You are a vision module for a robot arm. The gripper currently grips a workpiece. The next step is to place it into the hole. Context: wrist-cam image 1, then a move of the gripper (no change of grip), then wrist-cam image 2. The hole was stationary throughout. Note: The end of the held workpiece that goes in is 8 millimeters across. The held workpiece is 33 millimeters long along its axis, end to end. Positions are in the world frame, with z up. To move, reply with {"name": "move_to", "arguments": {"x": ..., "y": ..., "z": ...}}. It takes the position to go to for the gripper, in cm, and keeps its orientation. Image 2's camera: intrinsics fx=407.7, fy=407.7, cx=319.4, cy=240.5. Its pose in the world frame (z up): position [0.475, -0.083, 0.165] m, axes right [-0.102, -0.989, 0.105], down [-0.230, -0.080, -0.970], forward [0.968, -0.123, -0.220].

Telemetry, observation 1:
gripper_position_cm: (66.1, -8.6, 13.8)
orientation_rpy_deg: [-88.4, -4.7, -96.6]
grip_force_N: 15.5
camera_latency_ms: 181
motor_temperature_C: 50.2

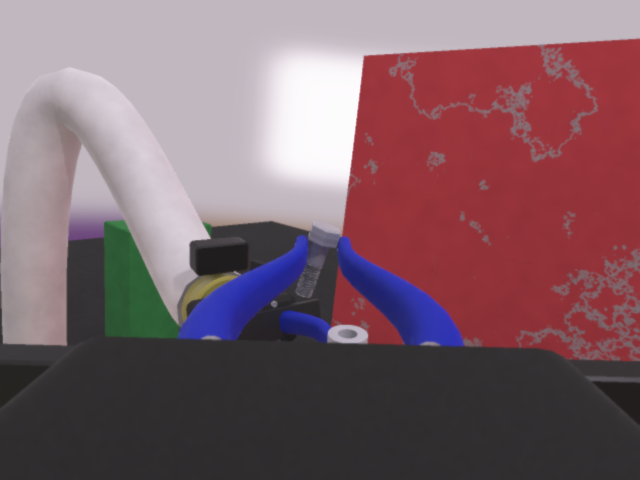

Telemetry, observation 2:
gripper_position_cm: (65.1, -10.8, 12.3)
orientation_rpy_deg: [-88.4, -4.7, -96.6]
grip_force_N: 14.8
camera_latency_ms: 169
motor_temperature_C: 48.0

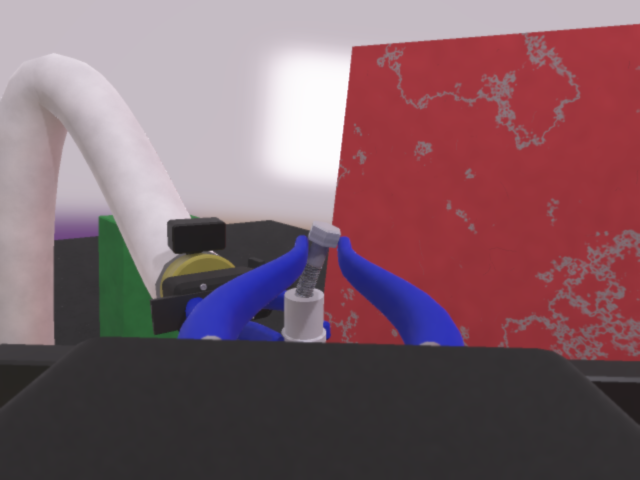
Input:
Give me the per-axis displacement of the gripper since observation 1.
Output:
(-1.0, -2.2, -1.5)
